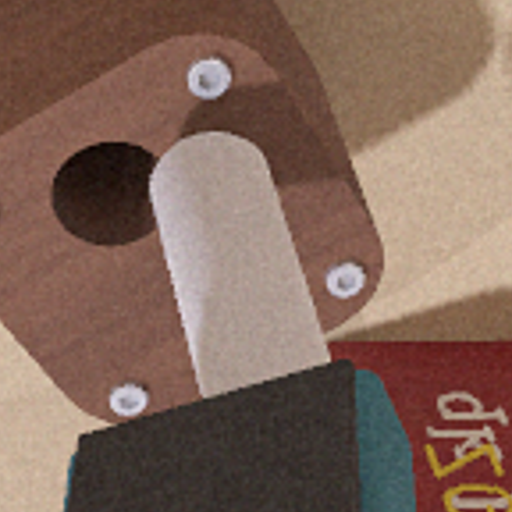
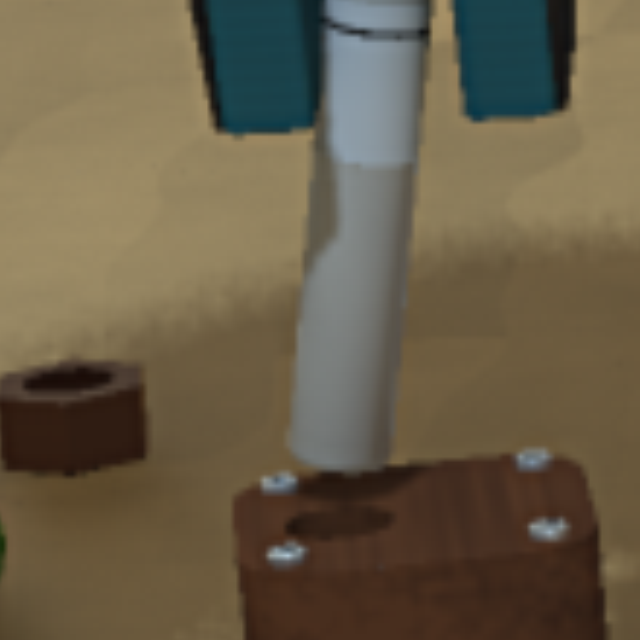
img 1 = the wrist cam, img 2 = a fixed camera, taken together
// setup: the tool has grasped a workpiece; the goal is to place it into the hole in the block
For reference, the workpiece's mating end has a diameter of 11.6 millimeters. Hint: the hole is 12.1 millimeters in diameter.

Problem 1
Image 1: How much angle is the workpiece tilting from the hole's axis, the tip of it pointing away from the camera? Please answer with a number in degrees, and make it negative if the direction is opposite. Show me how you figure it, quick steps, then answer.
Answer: If it were straight, the workpiece would be seen about 32° from end-on
It's seen about 42° from end-on
Its back end leans 42 - 32 = 10° further from the camera, so its tip points nearer to the camera
Answer: -10

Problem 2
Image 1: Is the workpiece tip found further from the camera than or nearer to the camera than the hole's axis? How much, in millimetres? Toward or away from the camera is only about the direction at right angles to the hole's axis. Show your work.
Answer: Image 1: tip at (207, 174), hole at (112, 194)
Image 2: tip at (339, 458), hole at (339, 522)
Let g be the gap along the axis, d the offset away from image 1's camera, and s the offset to the right in image 1
s ≈ 9.4 mm
In image 1 it looks -0.6 mm out along the axis: 0.53 g + 0.85 d - 0.04 s = -0.6
In image 2 it looks 7.1 mm out along the axis: 0.96 g - 0.11 d + 0.27 s = 7.1
Solving: g = 4.4 mm, d = -3.0 mm
Answer: 3.0 mm nearer

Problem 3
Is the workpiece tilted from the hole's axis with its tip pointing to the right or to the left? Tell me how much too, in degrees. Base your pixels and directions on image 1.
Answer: 2° left
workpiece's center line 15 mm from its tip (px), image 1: (238, 282)
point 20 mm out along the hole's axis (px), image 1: (131, 312)
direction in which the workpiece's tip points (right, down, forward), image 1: [-0.22, -0.74, 0.63]
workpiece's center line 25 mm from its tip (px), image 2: (358, 240)
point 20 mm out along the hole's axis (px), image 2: (322, 346)
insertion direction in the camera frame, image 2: [0.06, 0.93, 0.36]
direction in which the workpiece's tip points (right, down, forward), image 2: [-0.12, 0.92, 0.36]
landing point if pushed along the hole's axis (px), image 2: (343, 496)
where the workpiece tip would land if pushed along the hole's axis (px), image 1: (201, 151)

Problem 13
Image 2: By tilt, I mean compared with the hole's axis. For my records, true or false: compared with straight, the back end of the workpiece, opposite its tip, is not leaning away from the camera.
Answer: True

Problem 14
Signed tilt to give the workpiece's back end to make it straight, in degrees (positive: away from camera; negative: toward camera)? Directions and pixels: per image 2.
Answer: +2°

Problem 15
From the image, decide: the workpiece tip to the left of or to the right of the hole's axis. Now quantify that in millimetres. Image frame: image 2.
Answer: 0.7 mm right

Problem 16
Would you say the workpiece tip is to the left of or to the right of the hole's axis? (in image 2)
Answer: right
